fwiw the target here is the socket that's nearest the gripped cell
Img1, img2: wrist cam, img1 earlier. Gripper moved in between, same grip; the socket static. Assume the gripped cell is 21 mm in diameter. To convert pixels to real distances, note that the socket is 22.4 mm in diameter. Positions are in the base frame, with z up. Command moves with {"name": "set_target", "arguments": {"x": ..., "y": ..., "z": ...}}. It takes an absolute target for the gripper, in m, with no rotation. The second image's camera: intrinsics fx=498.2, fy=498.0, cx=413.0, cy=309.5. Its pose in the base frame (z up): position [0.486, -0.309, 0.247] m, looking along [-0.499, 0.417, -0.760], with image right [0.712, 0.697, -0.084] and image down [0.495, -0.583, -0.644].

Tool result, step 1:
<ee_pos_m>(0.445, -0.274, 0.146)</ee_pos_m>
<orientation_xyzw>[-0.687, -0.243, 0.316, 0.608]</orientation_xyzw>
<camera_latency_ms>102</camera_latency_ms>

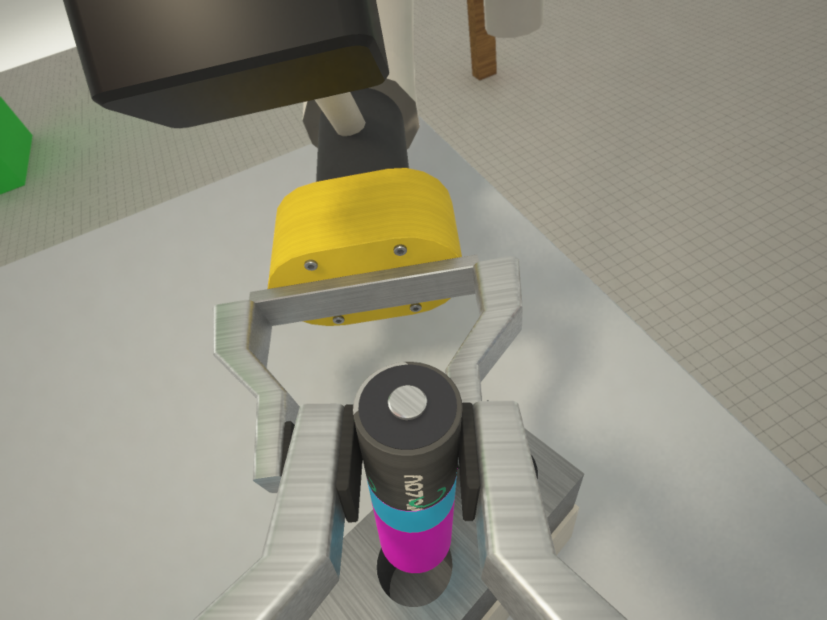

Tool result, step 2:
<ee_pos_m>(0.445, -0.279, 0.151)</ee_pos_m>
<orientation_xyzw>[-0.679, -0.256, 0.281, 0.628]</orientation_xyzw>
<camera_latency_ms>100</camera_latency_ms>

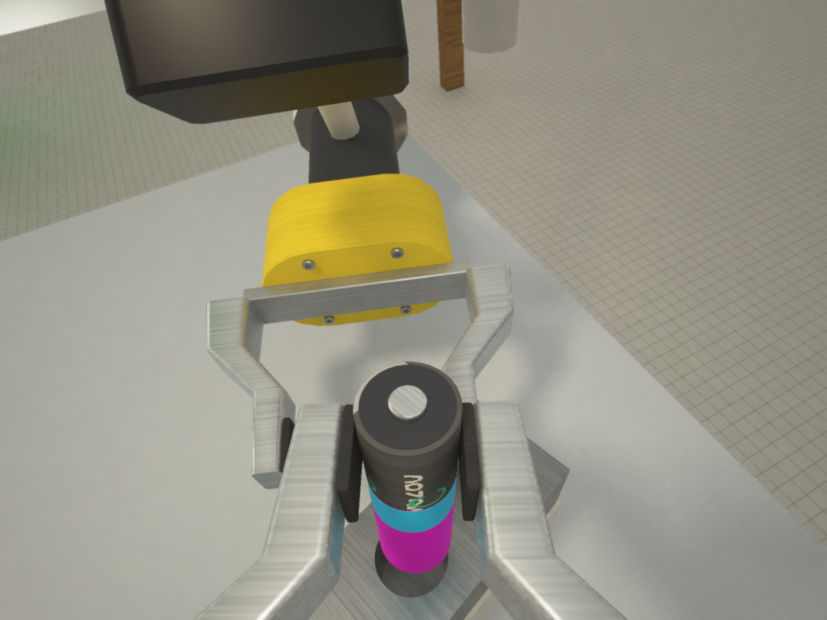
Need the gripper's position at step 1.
(0.445, -0.274, 0.146)
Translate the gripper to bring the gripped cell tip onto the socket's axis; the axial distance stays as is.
{"name": "set_target", "arguments": {"x": 0.446, "y": -0.282, "z": 0.151}}
